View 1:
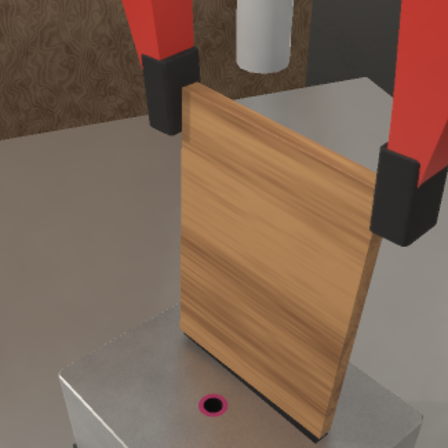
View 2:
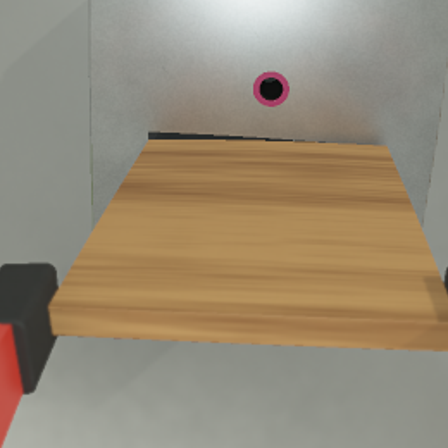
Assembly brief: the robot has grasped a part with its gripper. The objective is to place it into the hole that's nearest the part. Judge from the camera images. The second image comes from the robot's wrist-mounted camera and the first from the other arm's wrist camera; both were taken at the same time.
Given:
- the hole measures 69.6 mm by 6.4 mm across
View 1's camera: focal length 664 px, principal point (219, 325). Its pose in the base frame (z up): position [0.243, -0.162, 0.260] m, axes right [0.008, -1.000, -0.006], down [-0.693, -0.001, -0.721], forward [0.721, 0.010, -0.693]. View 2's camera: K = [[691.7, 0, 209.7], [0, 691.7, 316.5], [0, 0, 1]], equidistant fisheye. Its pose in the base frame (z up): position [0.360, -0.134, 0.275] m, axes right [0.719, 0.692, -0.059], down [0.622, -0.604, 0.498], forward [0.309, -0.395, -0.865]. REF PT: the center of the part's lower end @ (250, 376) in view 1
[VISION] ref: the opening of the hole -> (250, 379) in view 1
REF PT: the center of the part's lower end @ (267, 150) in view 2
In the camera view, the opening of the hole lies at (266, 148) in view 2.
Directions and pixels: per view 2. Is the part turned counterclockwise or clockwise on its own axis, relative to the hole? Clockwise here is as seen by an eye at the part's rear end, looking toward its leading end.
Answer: counterclockwise
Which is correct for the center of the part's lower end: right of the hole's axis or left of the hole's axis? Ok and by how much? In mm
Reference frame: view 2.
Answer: 0 mm
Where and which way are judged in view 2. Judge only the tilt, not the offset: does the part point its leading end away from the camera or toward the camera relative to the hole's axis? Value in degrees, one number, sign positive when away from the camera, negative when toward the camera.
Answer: -2
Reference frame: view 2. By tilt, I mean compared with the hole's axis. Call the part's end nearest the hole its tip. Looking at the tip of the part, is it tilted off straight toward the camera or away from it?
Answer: Toward
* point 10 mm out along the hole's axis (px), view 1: (251, 360)
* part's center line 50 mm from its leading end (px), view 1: (263, 269)
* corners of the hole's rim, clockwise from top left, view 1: (183, 333), (195, 325), (328, 433), (315, 444)
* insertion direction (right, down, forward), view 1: [0.01, 0.72, 0.69]
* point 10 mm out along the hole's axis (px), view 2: (267, 158)
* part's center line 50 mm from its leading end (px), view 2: (261, 218)
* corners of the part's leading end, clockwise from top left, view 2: (149, 139), (386, 145), (385, 164), (150, 157)
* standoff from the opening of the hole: 2 mm
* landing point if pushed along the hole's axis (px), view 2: (267, 148)
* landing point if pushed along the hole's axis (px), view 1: (250, 379)
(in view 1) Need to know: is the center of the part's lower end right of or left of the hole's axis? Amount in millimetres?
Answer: 0 mm
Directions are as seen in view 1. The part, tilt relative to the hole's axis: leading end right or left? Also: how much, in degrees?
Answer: left, 3°
